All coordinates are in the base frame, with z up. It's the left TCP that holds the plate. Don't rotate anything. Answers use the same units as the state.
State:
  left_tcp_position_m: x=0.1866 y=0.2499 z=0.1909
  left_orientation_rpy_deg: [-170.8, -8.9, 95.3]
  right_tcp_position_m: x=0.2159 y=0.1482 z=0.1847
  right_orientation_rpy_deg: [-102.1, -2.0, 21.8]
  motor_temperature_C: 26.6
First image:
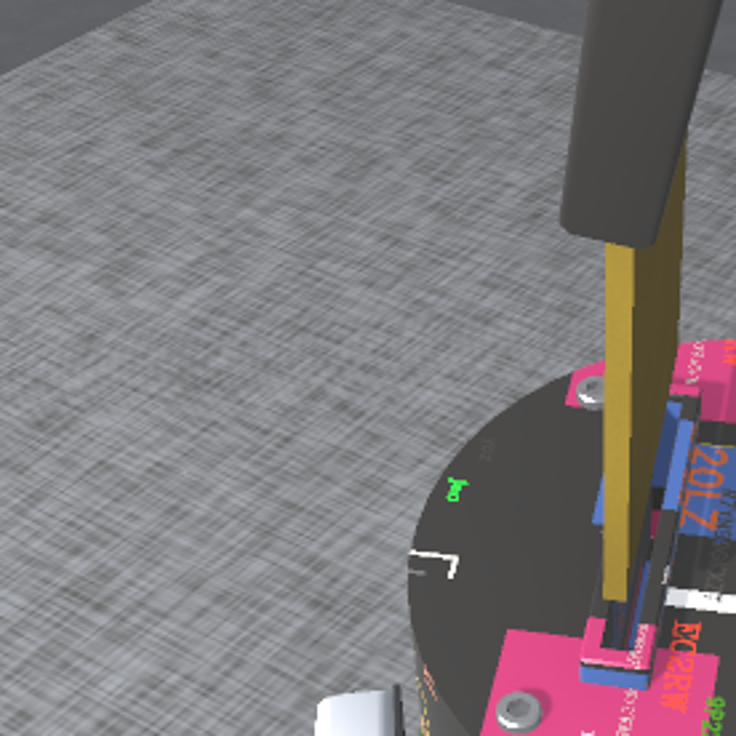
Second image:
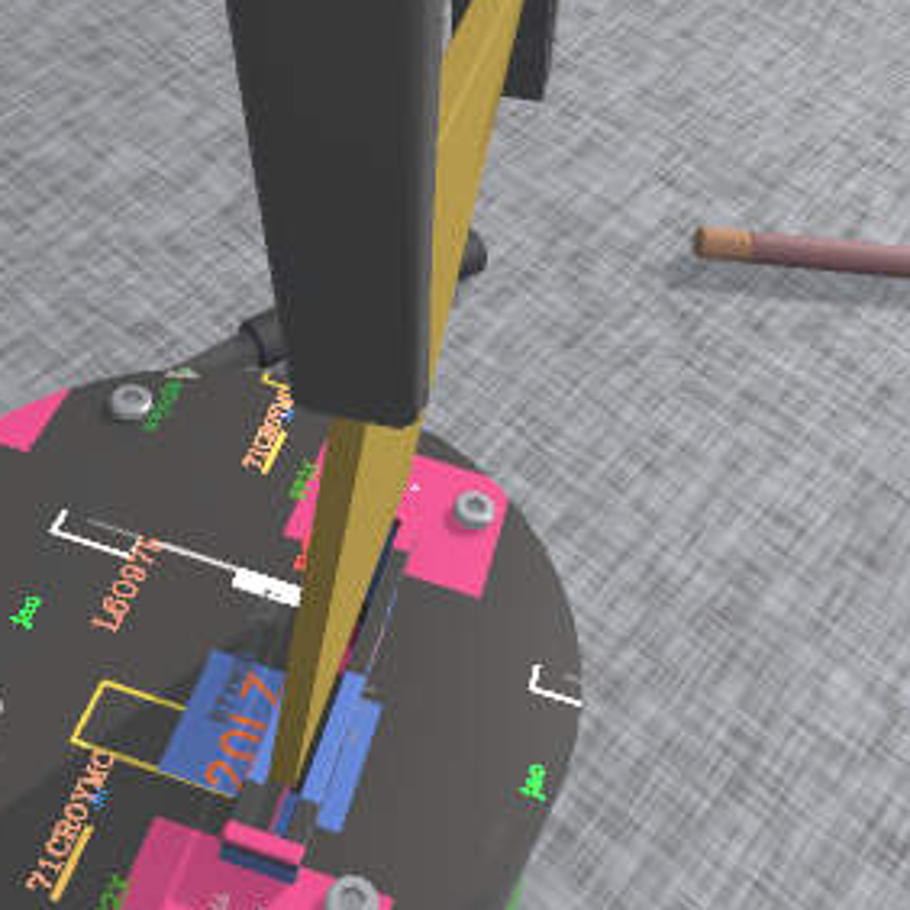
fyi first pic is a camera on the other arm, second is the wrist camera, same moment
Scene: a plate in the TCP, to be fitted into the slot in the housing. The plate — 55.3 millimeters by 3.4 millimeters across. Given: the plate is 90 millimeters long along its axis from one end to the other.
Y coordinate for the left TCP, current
0.2499 m
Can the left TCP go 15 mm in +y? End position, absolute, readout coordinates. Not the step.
x=0.1866 y=0.2649 z=0.1909
